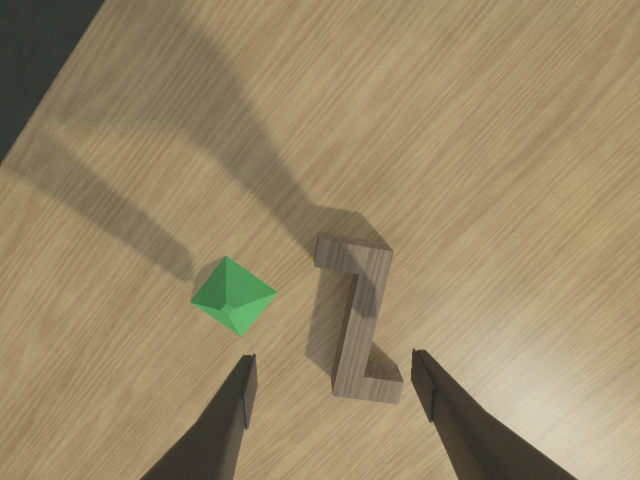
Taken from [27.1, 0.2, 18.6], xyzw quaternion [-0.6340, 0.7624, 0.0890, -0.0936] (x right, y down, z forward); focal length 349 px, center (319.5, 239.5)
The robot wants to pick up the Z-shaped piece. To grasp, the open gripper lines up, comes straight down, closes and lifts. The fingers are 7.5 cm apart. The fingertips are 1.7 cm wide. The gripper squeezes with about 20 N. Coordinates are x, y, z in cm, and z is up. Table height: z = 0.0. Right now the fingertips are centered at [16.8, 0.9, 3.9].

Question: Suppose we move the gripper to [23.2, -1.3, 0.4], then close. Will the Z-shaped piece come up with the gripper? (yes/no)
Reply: no
